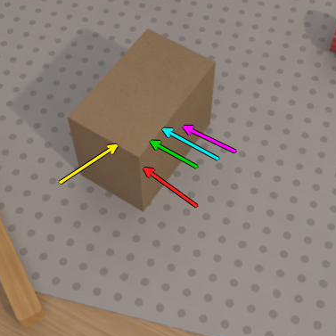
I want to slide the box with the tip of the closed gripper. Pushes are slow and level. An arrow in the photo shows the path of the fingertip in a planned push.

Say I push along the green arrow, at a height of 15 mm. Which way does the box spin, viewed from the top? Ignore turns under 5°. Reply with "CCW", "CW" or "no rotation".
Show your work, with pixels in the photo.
The push goes from [196, 166] to [151, 141].
In the photo, it goes mostly left.
The center of mass is at [145, 120]. Projected to the push's height, it's at [146, 139].
The push's line passes through the center of mass.
Pushing left, through the center of mass, slides it with almost no turn.
Answer: no rotation
